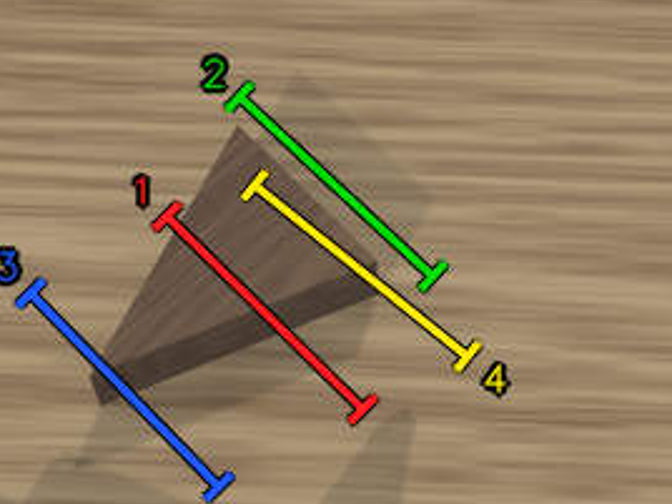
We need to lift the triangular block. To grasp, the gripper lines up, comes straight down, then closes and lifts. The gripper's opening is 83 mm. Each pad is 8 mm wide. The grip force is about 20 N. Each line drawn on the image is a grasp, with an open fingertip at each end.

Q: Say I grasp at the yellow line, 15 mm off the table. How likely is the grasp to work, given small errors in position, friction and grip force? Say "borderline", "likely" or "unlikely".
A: unlikely
